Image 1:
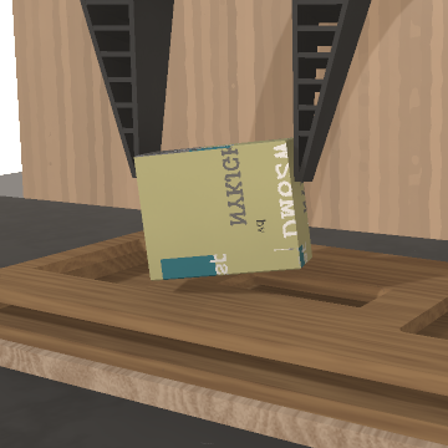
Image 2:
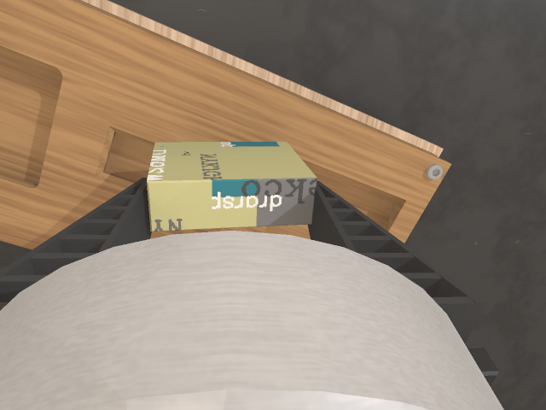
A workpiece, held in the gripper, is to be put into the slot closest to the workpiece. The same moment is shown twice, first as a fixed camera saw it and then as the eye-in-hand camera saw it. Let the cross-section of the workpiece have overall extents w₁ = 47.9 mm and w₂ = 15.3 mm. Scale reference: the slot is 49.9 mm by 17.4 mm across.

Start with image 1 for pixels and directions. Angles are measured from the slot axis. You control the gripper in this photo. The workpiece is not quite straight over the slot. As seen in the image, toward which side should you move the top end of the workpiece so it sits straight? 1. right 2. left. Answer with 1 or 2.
1
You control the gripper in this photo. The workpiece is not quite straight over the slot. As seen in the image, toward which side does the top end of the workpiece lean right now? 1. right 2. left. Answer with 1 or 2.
2
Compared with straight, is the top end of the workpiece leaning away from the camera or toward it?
Away
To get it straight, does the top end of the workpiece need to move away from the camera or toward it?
Toward
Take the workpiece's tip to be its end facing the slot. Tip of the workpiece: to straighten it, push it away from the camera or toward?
Away
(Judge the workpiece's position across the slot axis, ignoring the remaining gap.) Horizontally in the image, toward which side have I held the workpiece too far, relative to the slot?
The left.
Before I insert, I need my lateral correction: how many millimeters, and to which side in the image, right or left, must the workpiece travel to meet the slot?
22.1 mm, right
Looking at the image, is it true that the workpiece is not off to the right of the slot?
Yes
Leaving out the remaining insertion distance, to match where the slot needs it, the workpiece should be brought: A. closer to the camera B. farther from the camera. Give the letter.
B
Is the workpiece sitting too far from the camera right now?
No
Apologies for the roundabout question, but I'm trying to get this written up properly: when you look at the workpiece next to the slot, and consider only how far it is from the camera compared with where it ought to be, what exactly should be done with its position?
Move it farther from the camera
